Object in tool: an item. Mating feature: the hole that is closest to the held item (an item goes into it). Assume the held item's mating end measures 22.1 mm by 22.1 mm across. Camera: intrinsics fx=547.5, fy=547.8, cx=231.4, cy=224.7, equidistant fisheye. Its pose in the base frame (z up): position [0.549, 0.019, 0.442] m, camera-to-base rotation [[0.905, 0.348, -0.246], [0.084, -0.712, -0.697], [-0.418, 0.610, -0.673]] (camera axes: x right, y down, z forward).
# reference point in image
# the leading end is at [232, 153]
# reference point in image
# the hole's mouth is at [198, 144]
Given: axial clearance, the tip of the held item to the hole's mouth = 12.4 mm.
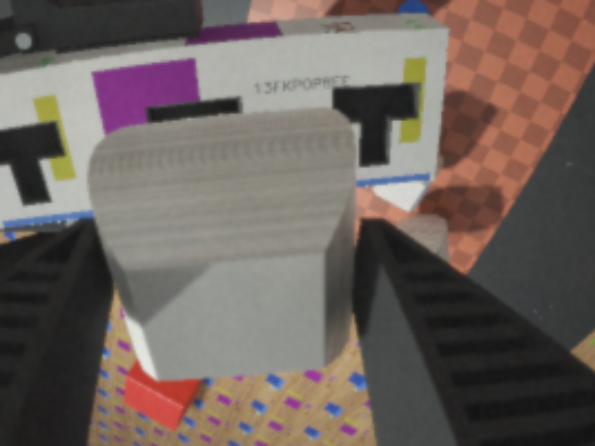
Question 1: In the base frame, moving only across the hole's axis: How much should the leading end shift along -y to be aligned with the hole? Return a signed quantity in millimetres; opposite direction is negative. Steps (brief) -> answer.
Move right ≈ -8.4 mm, along [0.86, 0.14, -0.49]
Move farther from the camera ≈ 2.8 mm, along [0.20, -0.98, 0.07]
y: -8.4 × 0.14 + 2.8 × -0.98 = -3.9 mm
Final answer: +3.9
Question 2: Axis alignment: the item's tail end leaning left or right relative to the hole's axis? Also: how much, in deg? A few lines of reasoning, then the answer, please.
Leading end at [232, 153]
50 mm back along its center line: [232, 285]
If it were straight, that would be at [252, 289]
The difference has a component of 20.0 px left
At about 5.79 px/mm, that's 20.0 / 5.79 = 3.5 mm
Its tail end leans asin(3.5 / 50) = 4° that way, so its leading end points right
Final answer: Left, 4°
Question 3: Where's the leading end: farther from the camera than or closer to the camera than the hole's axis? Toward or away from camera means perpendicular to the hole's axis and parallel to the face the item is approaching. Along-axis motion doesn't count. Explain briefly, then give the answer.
Leading end at [232, 153], hole at [198, 144]
Gap along the axis ≈ 12.4 mm
Pushed straight in, it lands at [228, 132]
Its miss has a component of 9.3 px closer to the camera
Scale that way ≈ 3.32 px/mm
Offset = 9.3 / 3.32 = 2.8 mm
Final answer: Closer
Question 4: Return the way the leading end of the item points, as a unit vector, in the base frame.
[-0.40, -0.18, -0.90]
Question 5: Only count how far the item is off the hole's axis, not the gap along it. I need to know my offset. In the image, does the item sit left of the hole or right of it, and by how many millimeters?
Right of it, 8.4 mm
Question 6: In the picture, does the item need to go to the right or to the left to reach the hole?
It needs to go to the left.
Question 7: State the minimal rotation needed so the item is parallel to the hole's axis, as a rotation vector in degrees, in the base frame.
[1, 4, -1]
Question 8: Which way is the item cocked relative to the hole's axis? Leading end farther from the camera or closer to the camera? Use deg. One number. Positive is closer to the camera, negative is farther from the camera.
-2
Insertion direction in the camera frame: [-0.07, -0.58, 0.81]
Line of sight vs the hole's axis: 27°
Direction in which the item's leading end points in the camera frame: [0.00, -0.56, 0.83]
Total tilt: 4°
